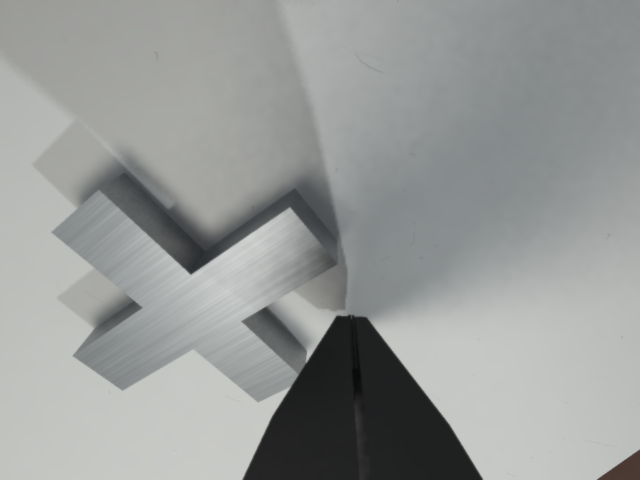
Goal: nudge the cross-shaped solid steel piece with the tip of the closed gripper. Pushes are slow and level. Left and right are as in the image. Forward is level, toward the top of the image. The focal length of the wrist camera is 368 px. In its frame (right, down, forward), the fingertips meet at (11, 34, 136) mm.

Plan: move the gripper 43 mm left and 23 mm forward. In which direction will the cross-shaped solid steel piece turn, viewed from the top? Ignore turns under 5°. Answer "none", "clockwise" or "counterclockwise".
counterclockwise
